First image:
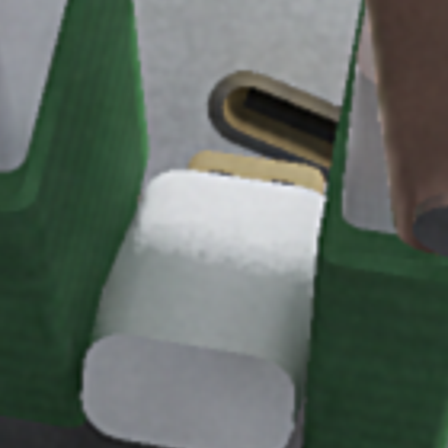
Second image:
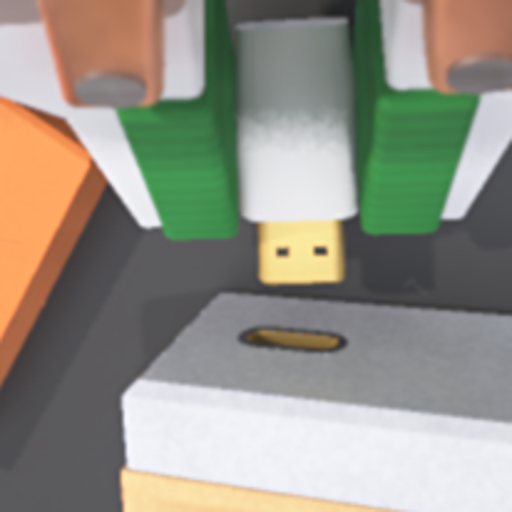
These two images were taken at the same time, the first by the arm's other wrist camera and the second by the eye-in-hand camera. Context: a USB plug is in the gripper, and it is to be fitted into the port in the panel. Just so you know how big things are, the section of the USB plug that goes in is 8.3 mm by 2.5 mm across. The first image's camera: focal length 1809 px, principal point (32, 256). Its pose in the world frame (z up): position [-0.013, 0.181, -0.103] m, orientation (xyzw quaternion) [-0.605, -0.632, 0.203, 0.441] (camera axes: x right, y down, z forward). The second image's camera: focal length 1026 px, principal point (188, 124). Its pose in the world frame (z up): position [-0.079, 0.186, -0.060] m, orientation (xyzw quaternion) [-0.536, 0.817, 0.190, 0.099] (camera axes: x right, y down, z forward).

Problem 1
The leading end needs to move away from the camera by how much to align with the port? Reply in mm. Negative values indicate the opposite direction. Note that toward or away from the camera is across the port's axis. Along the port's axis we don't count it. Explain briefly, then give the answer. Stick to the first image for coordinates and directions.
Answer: The first image: leading end at (256, 174), port at (291, 127)
The second image: leading end at (302, 279), port at (291, 339)
Let g be the gap along the axis, d the offset away from the first image's camera, and s the offset to the right in the first image
s ≈ -1.2 mm
In the first image it looks 3.3 mm out along the axis: 0.43 g + 0.9 d + 0.01 s = 3.3
In the second image it looks 5.8 mm out along the axis: 0.92 g + 0.39 d + 0.07 s = 5.8
Solving: g = 6.1 mm, d = 0.8 mm
=> -0.8
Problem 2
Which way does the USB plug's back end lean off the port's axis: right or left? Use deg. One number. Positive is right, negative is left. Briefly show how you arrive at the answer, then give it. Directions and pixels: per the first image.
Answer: Leading end at (256, 174)
20 mm back along its center line: (203, 344)
If it were straight, that would be at (202, 344)
The difference has a component of 1.4 px right
At about 19.62 px/mm, that's 1.4 / 19.62 = 0.1 mm
Its back end leans asin(0.1 / 20) = 0° that way
=> 0
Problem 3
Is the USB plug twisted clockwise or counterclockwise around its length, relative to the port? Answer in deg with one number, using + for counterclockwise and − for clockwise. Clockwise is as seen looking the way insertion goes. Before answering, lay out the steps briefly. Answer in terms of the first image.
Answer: Across its leading end, its midline runs from (189, 164) to (323, 184)
Matched to the port, that would run from (193, 148) to (318, 201)
So it's rolled about 16° counterclockwise
=> 16
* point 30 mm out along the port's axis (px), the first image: (216, 378)
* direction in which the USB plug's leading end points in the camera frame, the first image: [0.24, -0.47, 0.85]
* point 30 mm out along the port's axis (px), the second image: (278, 37)
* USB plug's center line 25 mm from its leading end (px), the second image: (291, 25)
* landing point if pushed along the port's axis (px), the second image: (305, 336)
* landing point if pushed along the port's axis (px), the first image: (269, 133)
